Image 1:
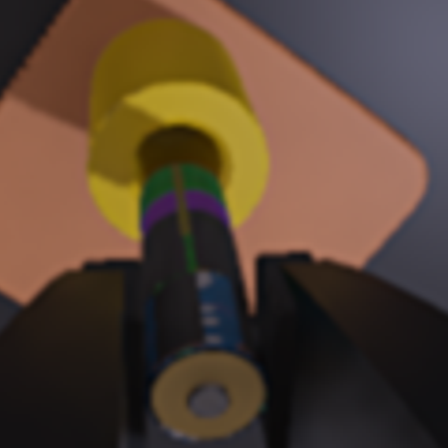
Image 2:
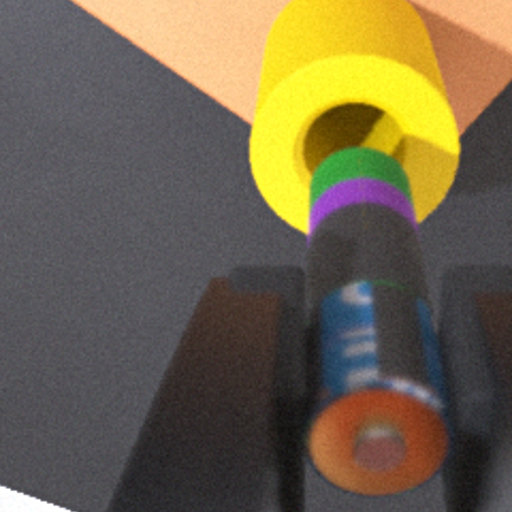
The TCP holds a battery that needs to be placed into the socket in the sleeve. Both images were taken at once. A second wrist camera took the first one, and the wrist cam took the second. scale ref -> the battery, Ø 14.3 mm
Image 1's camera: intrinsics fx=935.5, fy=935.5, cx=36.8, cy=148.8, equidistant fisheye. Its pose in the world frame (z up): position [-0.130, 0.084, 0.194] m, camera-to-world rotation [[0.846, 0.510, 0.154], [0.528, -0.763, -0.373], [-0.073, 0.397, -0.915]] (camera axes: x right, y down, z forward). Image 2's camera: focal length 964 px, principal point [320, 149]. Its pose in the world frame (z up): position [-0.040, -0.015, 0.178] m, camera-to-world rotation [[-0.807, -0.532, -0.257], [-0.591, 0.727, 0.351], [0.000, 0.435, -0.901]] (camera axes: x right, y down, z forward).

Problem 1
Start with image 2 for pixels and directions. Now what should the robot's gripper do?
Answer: It's lined up and straight, so guide it straight in.
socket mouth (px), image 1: [178, 169]
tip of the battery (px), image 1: [181, 203]
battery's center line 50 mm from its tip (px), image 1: [208, 397]
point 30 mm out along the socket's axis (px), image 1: [191, 255]
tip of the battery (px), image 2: [359, 191]
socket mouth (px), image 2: [354, 154]
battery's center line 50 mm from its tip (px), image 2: [379, 443]
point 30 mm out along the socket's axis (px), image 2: [362, 260]
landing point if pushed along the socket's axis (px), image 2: [356, 152]
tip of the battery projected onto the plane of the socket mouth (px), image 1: [176, 171]
